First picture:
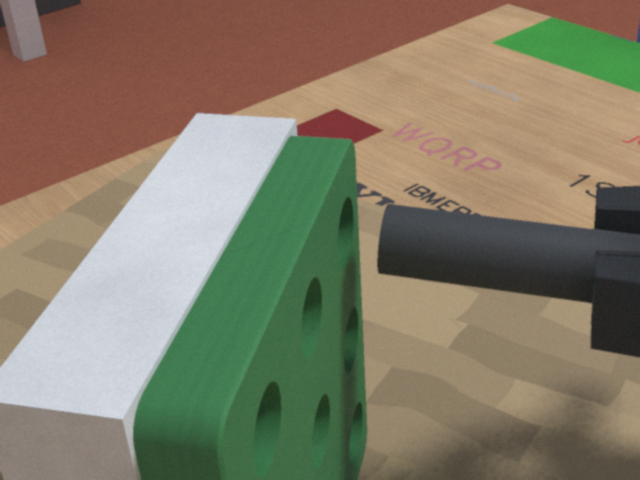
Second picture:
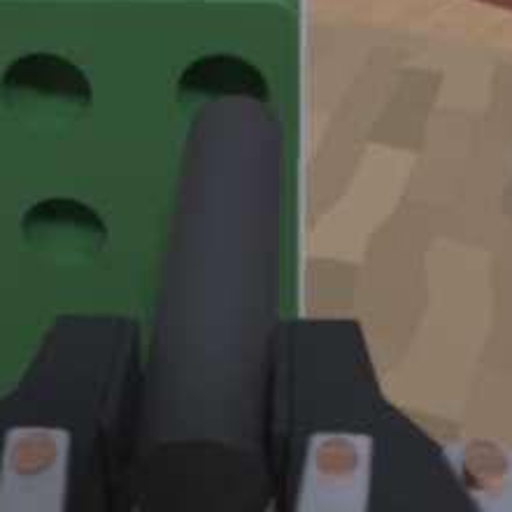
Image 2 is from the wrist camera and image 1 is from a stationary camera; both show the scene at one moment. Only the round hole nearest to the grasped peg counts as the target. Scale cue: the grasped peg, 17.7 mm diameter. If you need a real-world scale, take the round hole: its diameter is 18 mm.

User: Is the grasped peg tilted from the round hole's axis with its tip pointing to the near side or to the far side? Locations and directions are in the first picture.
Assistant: Near side
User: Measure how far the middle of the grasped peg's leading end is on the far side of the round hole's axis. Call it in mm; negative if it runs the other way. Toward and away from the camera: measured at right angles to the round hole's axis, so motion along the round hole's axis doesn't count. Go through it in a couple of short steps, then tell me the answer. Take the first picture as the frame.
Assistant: The first picture: tip at (383, 238), round hole at (345, 232)
The second picture: tip at (235, 134), round hole at (222, 94)
Let g be the gap along the axis, d the offset away from the first picture's camera, and s the offset downward in the first picture
s ≈ 0.7 mm
In the first picture it looks 9.6 mm out along the axis: 0.98 g + 0.2 d = 9.6
In the second picture it looks 3.5 mm across the axis (right is positive): 0.91 d - 0.42 s = 3.5
Solving: g = 8.9 mm, d = 4.2 mm
=> 4.2
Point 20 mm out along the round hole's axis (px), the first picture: (426, 239)
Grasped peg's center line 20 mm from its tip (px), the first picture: (464, 249)
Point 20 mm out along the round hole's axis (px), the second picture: (212, 158)
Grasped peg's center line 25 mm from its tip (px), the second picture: (225, 234)
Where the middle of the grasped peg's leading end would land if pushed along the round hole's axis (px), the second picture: (239, 107)
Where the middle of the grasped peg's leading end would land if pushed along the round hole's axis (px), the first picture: (349, 235)
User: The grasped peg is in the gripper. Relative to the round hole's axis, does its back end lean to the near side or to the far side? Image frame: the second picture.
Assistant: Far side
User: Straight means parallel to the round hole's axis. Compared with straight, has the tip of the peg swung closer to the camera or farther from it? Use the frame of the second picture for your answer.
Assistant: closer
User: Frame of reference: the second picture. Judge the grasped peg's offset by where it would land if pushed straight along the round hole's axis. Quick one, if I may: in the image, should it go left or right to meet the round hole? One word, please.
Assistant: left
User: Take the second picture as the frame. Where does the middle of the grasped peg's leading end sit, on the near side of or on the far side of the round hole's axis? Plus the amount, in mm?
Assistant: Far side, 2.5 mm
